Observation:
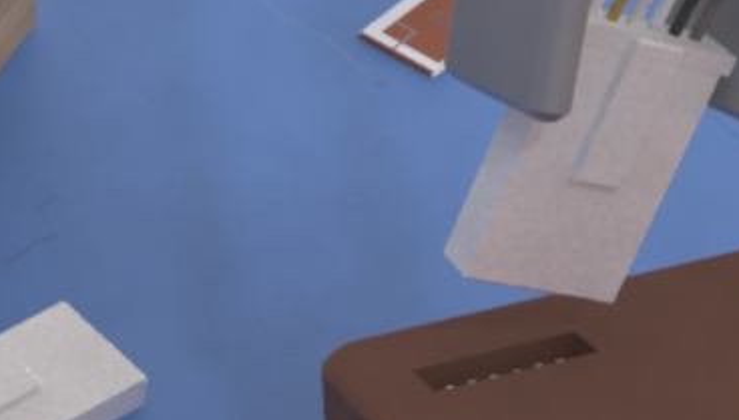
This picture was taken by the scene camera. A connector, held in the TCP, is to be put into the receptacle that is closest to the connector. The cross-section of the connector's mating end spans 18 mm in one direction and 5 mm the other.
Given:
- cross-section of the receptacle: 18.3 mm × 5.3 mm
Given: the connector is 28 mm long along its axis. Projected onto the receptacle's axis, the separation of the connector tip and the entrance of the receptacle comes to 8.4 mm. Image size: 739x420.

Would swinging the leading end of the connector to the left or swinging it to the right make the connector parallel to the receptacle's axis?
Right

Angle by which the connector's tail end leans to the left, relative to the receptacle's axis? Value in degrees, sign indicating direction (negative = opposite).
-23.7

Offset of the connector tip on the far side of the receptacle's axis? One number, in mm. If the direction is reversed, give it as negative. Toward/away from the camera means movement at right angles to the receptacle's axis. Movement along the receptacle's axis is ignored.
1.2

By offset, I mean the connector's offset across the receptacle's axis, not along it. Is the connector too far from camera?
Yes

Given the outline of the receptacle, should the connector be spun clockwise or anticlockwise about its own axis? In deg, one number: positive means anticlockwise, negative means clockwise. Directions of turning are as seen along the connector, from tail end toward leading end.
-0.6

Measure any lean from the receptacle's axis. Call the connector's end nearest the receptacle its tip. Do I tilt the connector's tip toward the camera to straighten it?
No.

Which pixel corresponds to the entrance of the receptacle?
[505, 360]

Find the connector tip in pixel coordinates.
[527, 280]

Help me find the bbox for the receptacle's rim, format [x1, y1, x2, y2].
[411, 331, 599, 391]

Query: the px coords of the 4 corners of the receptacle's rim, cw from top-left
[411, 370], [573, 331], [599, 351], [434, 391]

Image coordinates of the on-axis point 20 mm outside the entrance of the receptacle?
[501, 177]

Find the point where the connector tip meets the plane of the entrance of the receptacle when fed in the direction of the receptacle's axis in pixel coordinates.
[528, 355]
